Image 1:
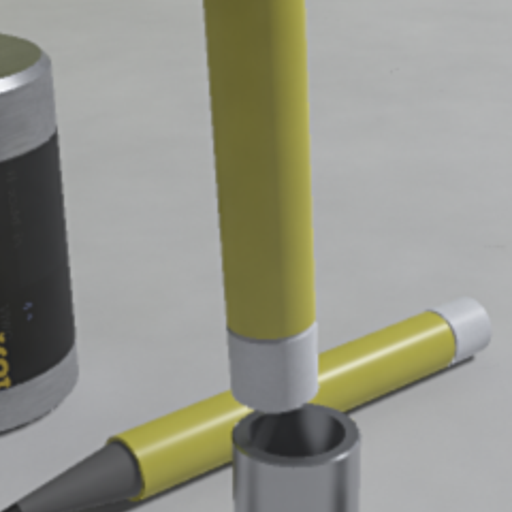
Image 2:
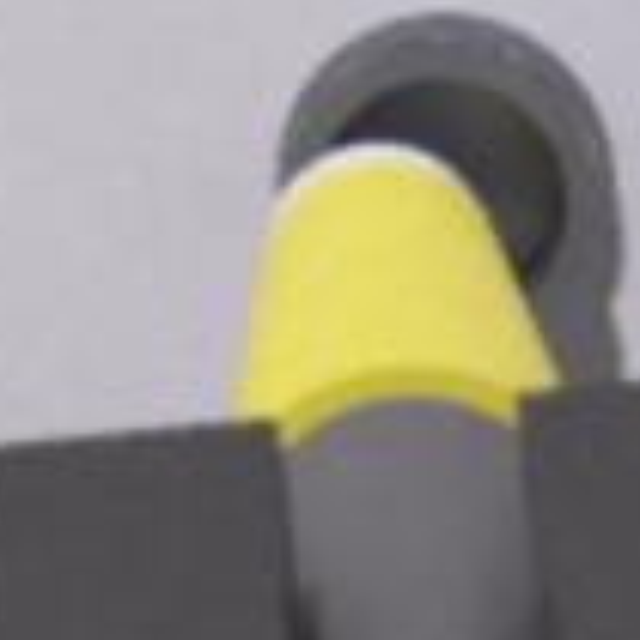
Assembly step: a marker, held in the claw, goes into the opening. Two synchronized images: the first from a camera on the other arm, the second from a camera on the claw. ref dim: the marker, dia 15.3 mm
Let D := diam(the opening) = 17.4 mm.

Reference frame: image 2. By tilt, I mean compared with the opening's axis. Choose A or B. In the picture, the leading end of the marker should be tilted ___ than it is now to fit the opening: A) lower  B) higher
A
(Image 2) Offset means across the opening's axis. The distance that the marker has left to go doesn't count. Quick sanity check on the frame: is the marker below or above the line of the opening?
Below
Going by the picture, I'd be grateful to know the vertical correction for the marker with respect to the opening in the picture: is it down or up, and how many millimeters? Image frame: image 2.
Up, 3.3 mm
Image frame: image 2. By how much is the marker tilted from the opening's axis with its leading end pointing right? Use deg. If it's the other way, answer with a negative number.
-2
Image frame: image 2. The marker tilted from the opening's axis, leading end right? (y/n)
no
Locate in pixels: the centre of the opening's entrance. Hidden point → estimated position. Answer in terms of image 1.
(296, 432)
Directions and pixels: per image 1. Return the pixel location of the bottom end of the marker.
(274, 393)
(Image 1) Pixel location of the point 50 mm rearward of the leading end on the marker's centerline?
(260, 116)
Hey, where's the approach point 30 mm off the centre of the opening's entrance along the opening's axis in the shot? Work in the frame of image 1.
(295, 273)
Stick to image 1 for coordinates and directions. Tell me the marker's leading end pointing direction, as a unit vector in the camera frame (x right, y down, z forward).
[0.06, 0.85, 0.52]
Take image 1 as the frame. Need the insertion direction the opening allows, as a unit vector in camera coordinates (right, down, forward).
[0.02, 0.87, 0.49]
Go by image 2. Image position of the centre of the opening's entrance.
(441, 204)
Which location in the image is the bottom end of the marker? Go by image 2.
(378, 257)
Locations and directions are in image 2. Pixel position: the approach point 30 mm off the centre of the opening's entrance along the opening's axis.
(437, 228)
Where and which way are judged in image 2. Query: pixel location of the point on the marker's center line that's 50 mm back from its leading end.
(390, 355)
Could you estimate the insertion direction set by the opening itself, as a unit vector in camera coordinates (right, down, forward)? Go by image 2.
[0.10, 0.13, 0.99]
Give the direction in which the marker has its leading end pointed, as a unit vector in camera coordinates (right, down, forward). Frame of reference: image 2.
[0.06, 0.09, 0.99]
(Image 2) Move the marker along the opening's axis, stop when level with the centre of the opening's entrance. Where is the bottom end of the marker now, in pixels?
(380, 252)
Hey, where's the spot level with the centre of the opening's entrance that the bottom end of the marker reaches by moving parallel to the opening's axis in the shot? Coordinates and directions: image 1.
(275, 421)
